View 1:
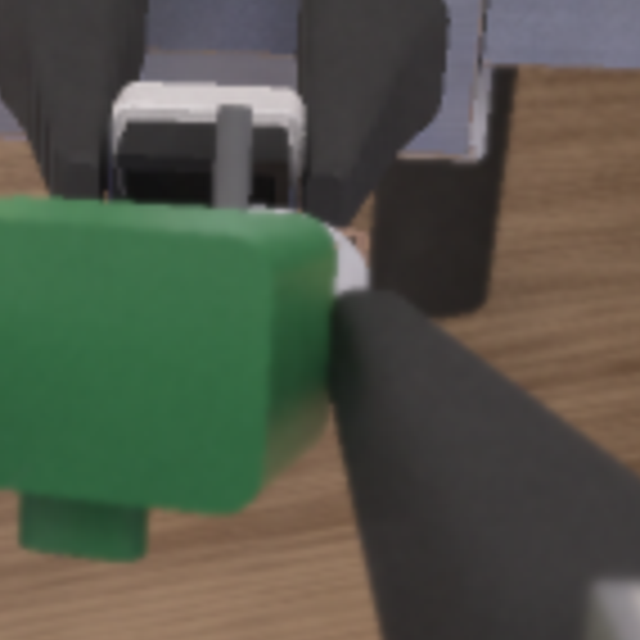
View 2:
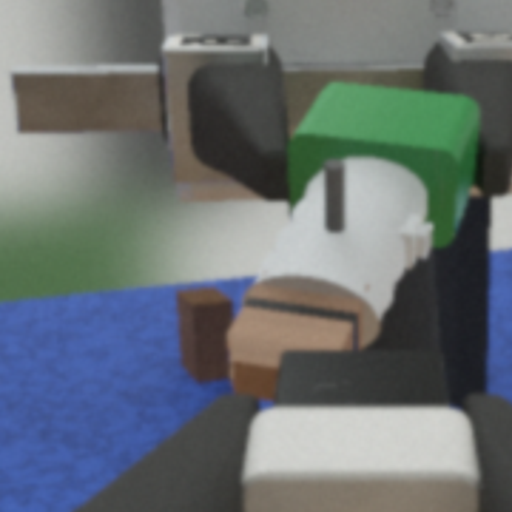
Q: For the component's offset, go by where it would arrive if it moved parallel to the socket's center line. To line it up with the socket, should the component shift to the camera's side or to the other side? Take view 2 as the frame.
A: the camera's side

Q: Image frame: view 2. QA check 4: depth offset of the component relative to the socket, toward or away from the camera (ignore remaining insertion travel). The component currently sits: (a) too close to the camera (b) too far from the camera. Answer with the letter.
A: b

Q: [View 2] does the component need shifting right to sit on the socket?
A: yes

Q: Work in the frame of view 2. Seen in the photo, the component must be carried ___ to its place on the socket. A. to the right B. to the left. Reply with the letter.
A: A

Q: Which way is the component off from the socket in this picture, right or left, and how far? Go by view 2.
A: Left, 8 mm

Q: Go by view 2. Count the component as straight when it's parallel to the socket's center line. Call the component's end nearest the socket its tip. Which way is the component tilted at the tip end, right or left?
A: Left

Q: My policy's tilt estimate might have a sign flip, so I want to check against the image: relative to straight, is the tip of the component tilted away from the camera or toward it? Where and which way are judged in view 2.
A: The tip is tilted away from the camera.
